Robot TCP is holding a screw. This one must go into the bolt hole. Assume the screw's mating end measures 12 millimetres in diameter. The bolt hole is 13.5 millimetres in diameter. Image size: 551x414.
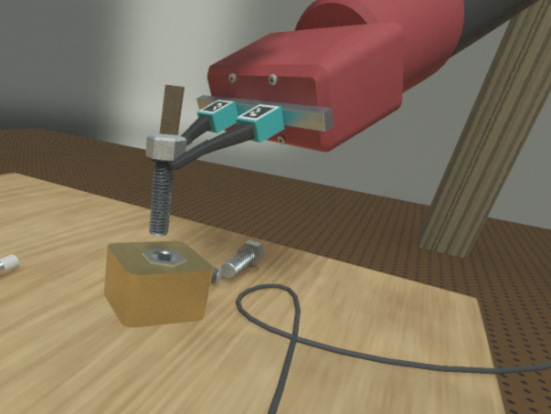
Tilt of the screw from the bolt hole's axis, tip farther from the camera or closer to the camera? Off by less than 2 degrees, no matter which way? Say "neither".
neither

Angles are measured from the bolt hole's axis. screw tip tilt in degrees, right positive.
2

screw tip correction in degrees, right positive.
-2

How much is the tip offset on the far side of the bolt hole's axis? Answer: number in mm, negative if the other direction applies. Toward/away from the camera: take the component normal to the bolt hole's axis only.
2.4
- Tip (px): (158, 233)
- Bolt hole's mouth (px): (164, 256)
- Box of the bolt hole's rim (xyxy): [153, 251, 175, 260]
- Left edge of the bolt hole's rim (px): (153, 254)
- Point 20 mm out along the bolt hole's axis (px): (168, 224)
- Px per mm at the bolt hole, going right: 1.7
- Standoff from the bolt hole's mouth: 13.0 mm
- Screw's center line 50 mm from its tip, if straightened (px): (169, 144)
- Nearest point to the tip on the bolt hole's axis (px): (167, 235)
